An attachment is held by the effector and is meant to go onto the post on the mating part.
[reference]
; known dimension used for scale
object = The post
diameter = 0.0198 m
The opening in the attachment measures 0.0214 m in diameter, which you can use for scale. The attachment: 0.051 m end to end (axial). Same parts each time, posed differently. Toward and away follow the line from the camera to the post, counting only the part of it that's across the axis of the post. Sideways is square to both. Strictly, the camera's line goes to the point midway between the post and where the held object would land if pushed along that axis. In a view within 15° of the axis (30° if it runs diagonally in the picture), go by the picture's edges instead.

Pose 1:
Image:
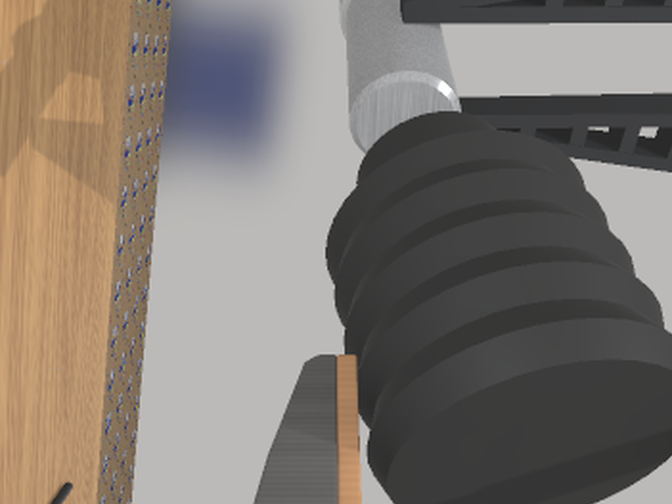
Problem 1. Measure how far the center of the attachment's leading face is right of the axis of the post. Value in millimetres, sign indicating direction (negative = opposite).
3.0

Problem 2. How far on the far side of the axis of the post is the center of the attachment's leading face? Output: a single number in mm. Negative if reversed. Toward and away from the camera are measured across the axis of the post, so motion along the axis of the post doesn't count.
0.7
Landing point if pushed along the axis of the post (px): (423, 125)
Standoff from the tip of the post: 14.2 mm

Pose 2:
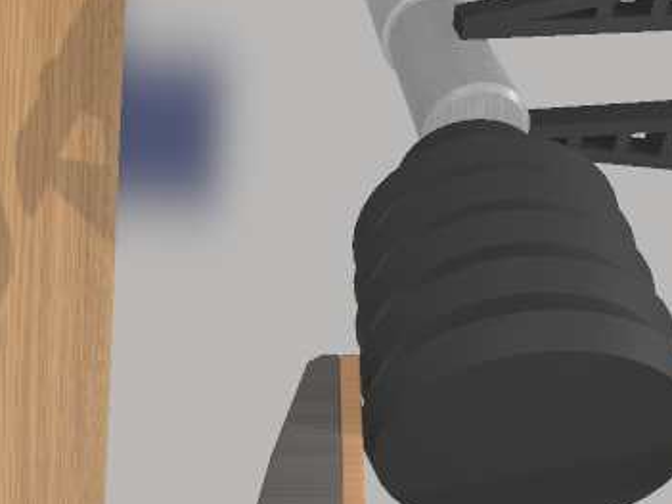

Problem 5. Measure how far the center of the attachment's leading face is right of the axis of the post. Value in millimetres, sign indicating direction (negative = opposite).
-4.3

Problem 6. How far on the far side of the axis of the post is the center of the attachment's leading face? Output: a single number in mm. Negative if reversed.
-2.1
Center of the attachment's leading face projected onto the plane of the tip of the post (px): (450, 136)
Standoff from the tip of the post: 14.5 mm

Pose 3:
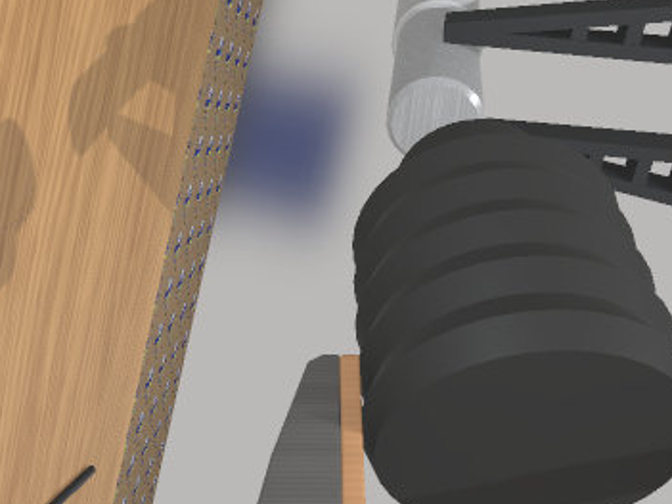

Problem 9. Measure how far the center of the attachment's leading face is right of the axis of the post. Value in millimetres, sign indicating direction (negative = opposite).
6.1

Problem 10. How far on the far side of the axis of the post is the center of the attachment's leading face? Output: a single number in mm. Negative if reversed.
-4.8
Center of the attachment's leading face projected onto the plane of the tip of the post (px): (466, 102)
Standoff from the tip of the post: 29.7 mm
